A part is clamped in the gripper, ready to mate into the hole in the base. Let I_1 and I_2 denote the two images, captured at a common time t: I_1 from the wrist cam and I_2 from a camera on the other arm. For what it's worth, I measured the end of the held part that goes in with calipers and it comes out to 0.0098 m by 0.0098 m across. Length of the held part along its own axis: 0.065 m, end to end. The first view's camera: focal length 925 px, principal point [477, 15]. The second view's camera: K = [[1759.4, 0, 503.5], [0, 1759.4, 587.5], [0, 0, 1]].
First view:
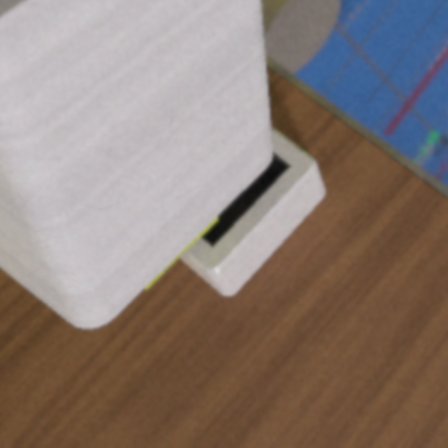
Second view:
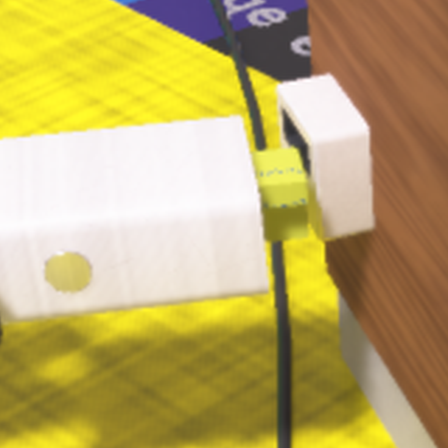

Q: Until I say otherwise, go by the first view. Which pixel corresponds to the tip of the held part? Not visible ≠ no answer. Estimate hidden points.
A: [148, 230]

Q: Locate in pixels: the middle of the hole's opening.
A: [215, 174]

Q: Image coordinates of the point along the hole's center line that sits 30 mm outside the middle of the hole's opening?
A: [129, 22]

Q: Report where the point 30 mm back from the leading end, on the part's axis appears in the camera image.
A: [94, 37]

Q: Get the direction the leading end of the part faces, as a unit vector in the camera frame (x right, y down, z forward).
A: [-0.12, 0.68, 0.72]

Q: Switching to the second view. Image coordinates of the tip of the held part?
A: [305, 198]

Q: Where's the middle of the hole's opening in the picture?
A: [297, 163]

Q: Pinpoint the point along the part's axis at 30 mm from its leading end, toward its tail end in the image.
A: [73, 222]

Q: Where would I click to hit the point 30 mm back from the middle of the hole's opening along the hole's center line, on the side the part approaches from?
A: [78, 209]

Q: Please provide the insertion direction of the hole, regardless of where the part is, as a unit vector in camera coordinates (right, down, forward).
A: [0.92, -0.27, 0.29]

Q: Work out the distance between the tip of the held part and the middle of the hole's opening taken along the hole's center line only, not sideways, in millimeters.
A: 2 mm

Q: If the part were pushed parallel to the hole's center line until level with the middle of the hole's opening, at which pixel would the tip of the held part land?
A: [319, 195]

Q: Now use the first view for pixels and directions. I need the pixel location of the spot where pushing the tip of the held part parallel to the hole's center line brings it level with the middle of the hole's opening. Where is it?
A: [153, 237]

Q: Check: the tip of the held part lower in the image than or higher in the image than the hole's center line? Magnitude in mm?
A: lower, 7 mm

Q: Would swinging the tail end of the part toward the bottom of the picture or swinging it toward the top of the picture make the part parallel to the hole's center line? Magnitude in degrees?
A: down, 9°

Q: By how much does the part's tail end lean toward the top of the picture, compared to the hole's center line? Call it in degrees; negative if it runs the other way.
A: 9

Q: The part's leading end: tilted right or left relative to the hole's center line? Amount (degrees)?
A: left, 7°

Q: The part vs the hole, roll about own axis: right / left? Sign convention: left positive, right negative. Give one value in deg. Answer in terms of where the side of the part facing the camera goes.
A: -4

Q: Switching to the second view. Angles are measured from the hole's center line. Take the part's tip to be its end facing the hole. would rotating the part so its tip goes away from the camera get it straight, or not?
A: yes
